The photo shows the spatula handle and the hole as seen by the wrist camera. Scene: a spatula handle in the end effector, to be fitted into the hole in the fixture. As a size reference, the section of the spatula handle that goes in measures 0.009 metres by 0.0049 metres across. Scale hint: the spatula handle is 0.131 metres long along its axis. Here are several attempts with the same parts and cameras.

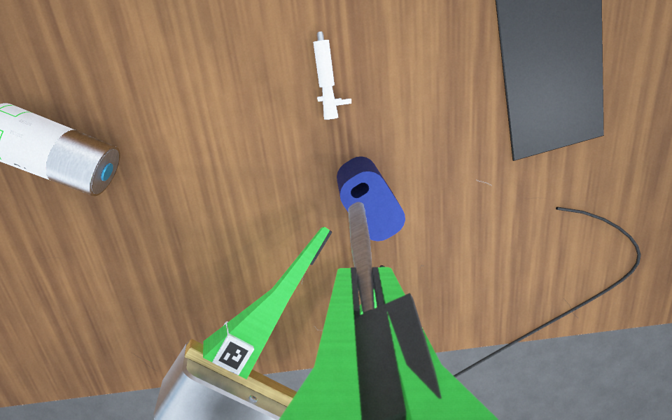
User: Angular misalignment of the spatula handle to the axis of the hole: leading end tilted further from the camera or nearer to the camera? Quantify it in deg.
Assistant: nearer, 1 degree
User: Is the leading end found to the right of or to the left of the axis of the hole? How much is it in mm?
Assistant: left, 4.7 mm
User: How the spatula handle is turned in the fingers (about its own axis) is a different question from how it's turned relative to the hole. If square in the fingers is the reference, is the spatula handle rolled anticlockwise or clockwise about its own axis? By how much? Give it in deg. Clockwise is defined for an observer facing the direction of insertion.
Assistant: anticlockwise, 27 degrees

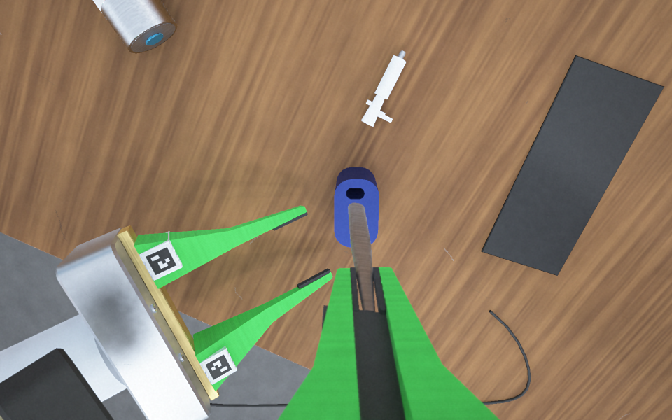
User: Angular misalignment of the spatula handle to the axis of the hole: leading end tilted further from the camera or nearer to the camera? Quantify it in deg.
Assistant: nearer, 5 degrees
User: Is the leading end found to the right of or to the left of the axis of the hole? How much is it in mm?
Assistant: right, 0.1 mm
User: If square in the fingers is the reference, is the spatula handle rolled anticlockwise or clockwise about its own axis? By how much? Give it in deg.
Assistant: clockwise, 11 degrees

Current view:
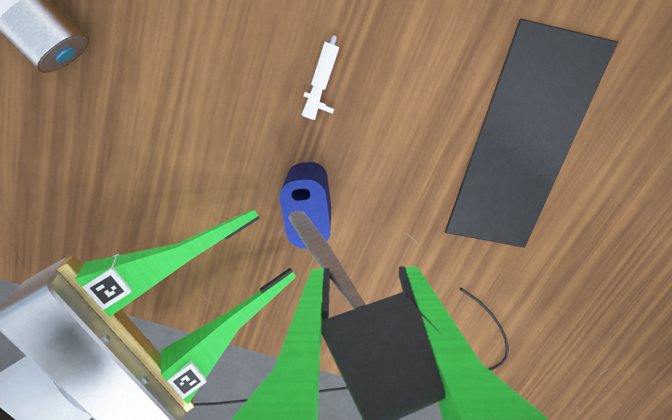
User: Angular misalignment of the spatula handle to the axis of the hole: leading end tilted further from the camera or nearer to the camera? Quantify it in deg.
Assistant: further, 8 degrees
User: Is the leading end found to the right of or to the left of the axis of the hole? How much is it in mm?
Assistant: left, 0.5 mm
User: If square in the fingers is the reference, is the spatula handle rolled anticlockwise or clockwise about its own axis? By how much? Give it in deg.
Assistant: anticlockwise, 7 degrees

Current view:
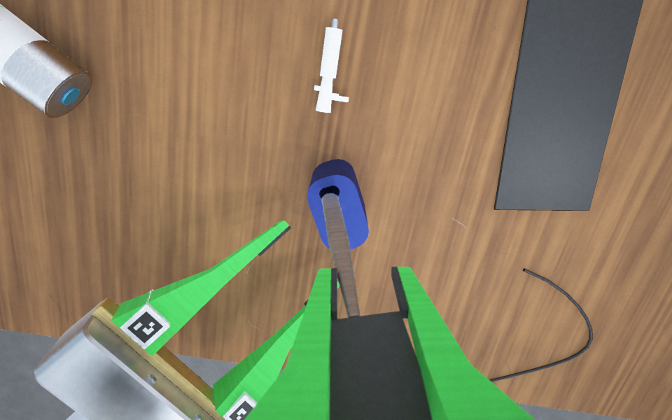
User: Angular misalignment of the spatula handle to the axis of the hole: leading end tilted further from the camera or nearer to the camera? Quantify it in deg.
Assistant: nearer, 7 degrees
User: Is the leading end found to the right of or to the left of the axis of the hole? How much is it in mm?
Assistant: right, 0.1 mm
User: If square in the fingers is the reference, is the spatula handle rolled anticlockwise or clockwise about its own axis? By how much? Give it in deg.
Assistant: anticlockwise, 2 degrees

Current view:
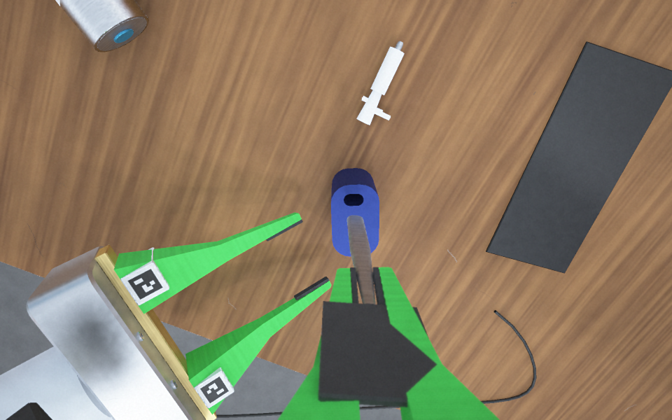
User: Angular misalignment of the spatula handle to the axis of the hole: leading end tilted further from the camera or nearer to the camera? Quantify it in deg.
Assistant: further, 3 degrees
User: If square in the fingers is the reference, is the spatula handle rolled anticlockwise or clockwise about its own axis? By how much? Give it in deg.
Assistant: clockwise, 6 degrees

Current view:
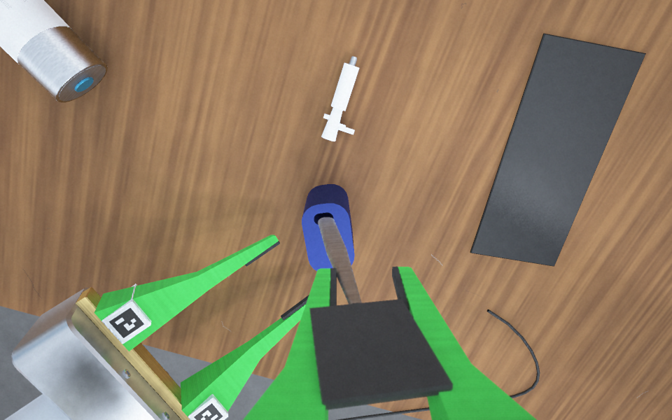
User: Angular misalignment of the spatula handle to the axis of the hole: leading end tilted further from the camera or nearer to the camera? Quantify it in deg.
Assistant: further, 5 degrees
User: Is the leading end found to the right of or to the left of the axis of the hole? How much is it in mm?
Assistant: right, 1.1 mm
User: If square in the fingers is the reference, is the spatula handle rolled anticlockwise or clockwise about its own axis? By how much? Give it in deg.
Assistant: 0 degrees

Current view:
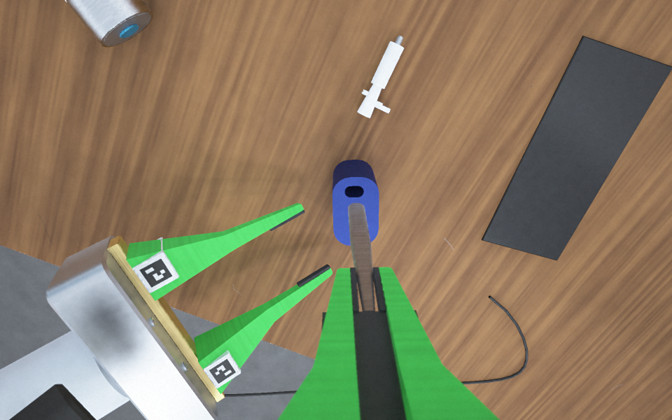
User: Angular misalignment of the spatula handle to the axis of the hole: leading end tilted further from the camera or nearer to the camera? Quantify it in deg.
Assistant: 0 degrees
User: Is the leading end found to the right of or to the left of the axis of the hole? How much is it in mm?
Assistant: 0.0 mm
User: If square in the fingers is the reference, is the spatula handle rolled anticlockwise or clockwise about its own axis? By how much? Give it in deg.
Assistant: 0 degrees

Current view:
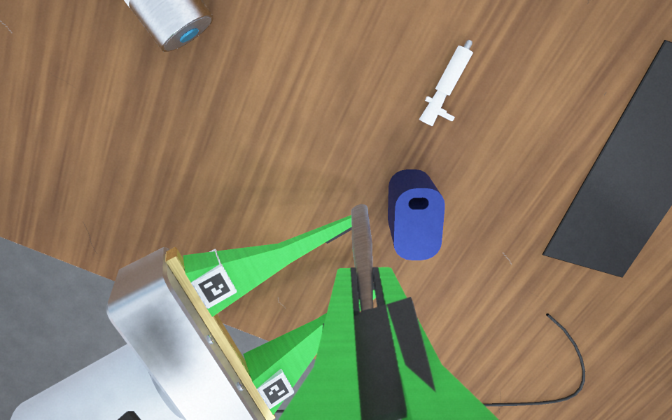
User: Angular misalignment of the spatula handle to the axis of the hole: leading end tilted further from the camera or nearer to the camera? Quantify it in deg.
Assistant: 0 degrees
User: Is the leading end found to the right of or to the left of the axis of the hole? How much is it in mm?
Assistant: left, 31.9 mm
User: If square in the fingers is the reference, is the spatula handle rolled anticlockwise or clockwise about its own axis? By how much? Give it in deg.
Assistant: anticlockwise, 20 degrees
